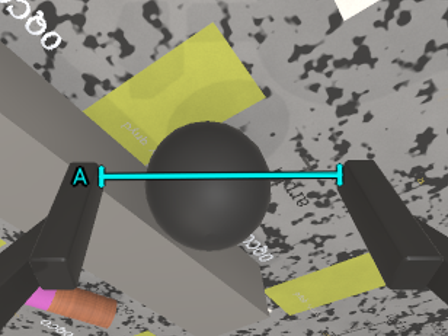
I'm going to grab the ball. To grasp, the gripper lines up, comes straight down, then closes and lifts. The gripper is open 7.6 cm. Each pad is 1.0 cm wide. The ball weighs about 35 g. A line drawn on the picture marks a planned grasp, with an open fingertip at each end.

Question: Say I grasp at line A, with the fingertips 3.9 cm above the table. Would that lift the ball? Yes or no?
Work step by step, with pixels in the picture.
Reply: Open fingertips: (101, 176) and (339, 174)
Way in: clear.
The fingers overlap it by 0.5 cm from their tips.
They meet a corner or a slope.
That's too steep for friction to hold.
Answer: No
